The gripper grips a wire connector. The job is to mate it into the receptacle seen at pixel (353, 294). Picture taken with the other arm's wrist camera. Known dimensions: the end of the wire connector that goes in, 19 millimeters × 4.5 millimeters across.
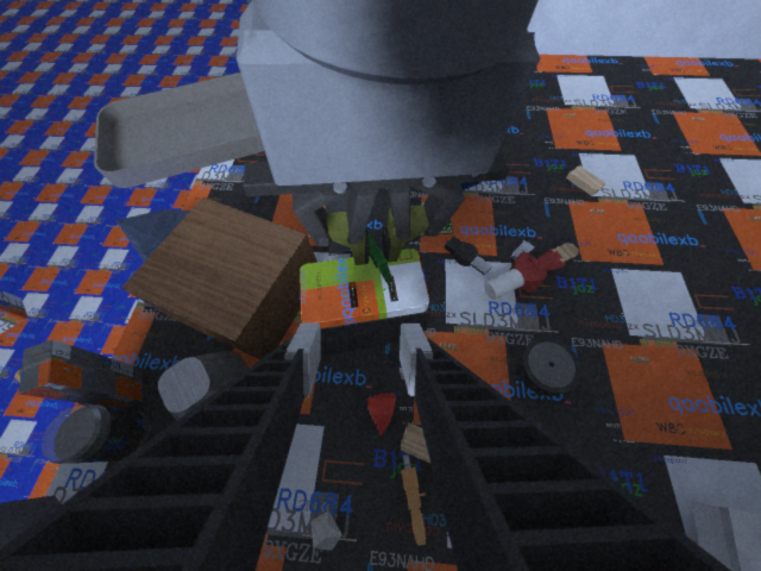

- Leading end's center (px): [383, 270]
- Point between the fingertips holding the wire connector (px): [375, 254]
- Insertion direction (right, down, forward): [0.02, 0.46, 0.89]
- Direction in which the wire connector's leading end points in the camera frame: [0.18, 0.43, 0.88]
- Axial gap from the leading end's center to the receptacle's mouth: 27 mm
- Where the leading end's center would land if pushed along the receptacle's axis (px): [384, 290]

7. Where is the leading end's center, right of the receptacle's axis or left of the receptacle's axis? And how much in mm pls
Right, 21 mm

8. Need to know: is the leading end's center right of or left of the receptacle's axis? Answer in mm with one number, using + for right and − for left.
21

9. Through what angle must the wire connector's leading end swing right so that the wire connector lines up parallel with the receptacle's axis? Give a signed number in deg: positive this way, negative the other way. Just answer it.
-9

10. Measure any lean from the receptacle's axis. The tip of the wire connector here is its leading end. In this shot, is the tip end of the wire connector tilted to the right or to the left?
It's tilted to the right.

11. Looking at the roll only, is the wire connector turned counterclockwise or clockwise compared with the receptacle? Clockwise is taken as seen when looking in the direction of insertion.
Counterclockwise

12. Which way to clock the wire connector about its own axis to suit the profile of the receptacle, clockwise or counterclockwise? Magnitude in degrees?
Clockwise, 18°

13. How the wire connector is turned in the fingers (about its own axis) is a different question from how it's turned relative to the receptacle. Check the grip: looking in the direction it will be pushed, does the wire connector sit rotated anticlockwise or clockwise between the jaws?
It sits rotated anticlockwise between the jaws.

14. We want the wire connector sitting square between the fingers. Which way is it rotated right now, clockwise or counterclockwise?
Right now it's rotated counterclockwise, by 18°.
